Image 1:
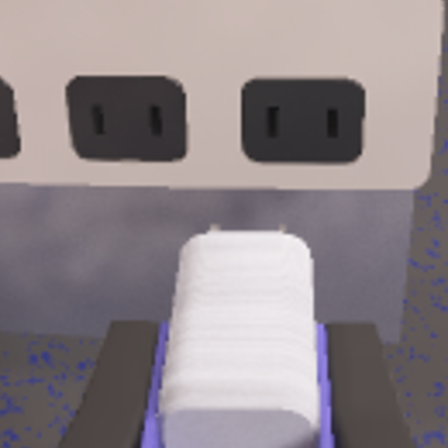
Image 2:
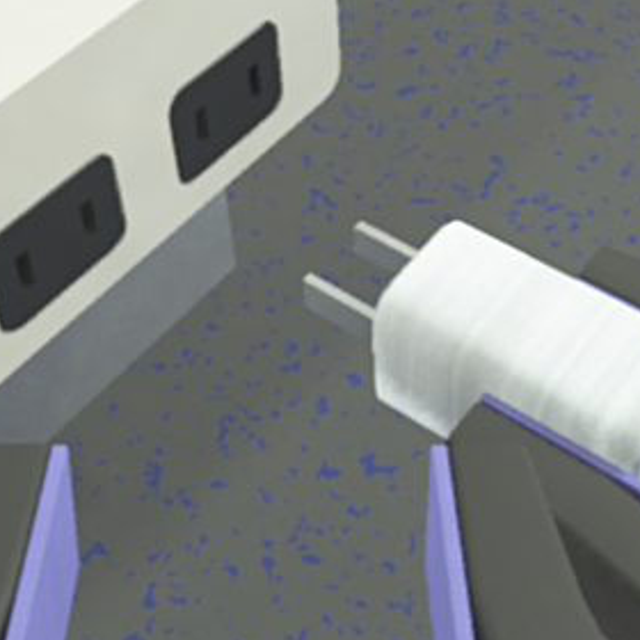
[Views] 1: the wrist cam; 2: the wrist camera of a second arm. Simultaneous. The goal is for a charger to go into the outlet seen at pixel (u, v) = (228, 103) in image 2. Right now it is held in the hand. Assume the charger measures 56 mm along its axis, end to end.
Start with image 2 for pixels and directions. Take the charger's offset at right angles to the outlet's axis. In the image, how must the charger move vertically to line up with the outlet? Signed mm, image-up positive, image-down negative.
+14 mm
